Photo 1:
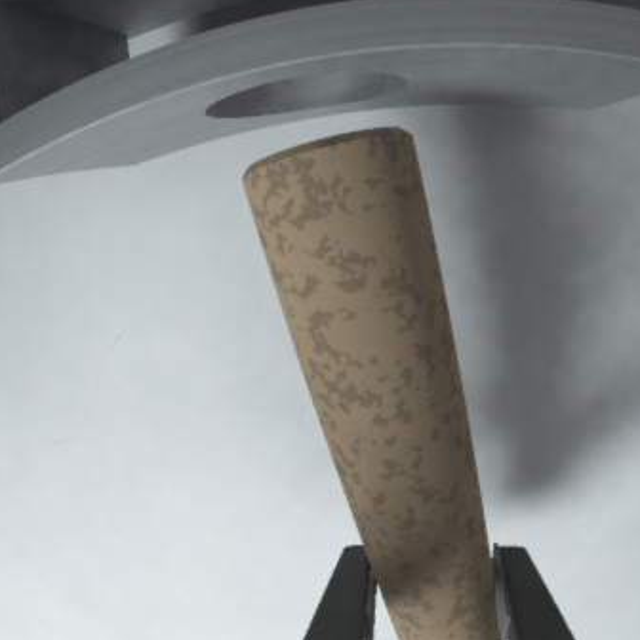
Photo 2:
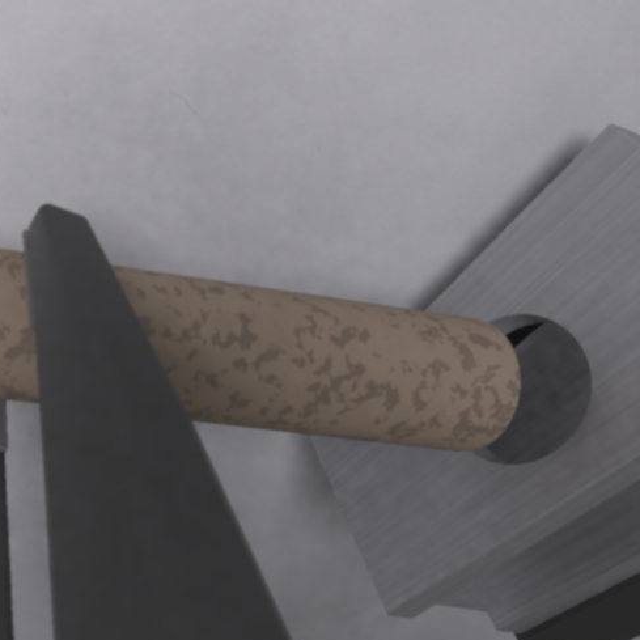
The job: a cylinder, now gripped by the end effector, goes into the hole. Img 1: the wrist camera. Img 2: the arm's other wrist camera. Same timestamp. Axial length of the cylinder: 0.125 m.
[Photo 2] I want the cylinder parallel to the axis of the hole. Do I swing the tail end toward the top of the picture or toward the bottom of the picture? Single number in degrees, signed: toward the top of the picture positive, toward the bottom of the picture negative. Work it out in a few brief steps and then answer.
Leading end at (466, 385)
50 mm back along its center line: (249, 356)
If it were straight, that would be at (265, 335)
The difference has a component of 24.5 px toward the bottom of the picture
At about 5.04 px/mm, that's 24.5 / 5.04 = 4.9 mm
Its tail end leans asin(4.9 / 50) = 6° that way, so its leading end points toward the top of the picture
Answer: 6

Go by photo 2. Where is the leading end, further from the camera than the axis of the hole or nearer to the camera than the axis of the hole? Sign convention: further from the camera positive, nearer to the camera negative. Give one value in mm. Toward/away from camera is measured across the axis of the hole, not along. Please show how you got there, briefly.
Photo 2: leading end at (466, 385), hole at (509, 388)
Photo 1: leading end at (324, 145), hole at (306, 95)
Let g be the gap along the axis, d the offset away from photo 2's camera, and s the offset downward in photo 2
s ≈ 1.5 mm
In photo 2 it looks 7.1 mm out along the axis: 0.64 g + 0.77 d = 7.1
In photo 1 it looks 9.5 mm out along the axis: 0.98 g + 0.13 d - 0.13 s = 9.5
Solving: g = 9.7 mm, d = 1.1 mm
Answer: 1.1

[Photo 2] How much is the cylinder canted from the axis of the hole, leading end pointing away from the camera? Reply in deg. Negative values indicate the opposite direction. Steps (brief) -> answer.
Leading end at (466, 385)
50 mm back along its center line: (249, 356)
If it were straight, that would be at (265, 335)
The difference has a component of 11.8 px further from the camera
At about 2.95 px/mm, that's 11.8 / 2.95 = 4.0 mm
Its tail end leans asin(4.0 / 50) = 5° that way, so its leading end points nearer to the camera
Answer: -5
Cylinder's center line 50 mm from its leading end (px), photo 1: (390, 401)
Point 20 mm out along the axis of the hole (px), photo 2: (434, 369)
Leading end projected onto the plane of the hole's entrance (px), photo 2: (502, 393)
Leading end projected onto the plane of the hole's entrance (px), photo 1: (318, 93)
